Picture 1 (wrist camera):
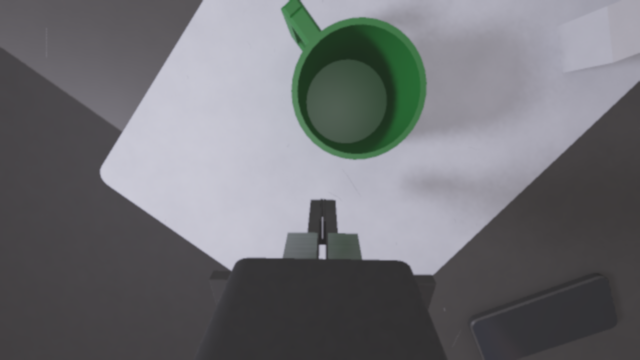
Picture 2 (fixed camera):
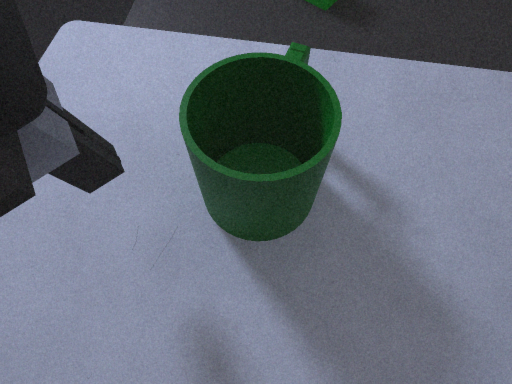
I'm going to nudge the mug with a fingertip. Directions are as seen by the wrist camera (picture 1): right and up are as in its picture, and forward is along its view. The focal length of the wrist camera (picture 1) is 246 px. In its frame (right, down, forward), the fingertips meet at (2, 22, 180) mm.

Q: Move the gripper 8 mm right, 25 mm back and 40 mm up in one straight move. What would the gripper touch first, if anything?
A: The mug
